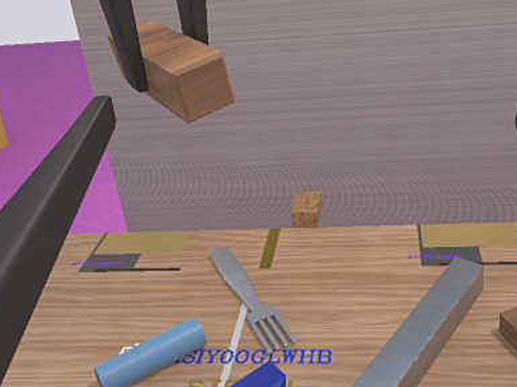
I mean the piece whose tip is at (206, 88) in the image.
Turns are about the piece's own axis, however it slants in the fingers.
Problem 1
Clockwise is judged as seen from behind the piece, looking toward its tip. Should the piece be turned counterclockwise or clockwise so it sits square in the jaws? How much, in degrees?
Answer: counterclockwise, 8°
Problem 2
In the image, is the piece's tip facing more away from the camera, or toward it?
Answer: toward
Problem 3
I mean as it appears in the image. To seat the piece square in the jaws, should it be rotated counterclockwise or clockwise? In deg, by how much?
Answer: clockwise, 8°
